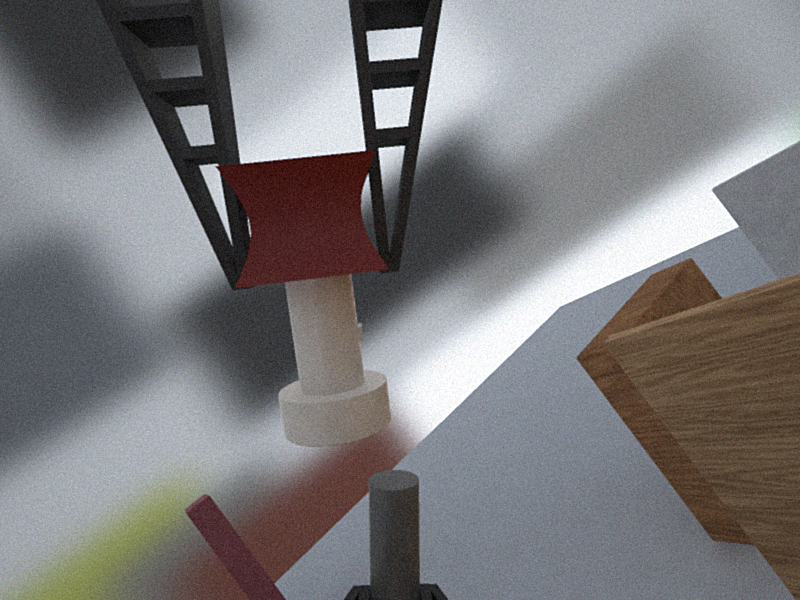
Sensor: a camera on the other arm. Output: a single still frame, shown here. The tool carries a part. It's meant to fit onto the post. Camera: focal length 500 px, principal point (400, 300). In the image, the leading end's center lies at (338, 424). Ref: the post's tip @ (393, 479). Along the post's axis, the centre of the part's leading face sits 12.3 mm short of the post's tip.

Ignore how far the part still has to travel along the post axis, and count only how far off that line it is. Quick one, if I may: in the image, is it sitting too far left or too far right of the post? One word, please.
left
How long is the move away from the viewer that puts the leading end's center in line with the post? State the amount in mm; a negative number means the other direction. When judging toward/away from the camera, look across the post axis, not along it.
0
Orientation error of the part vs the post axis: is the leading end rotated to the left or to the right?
right
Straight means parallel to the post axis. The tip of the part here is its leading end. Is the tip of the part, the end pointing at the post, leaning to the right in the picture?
Yes
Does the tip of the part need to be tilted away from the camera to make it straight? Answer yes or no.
no
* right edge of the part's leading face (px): (391, 417)
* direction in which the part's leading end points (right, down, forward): [0.12, 0.99, 0.12]
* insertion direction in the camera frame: [0.01, 1.00, 0.05]
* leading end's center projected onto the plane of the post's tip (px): (339, 482)
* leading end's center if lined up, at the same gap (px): (393, 422)
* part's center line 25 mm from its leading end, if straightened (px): (336, 306)
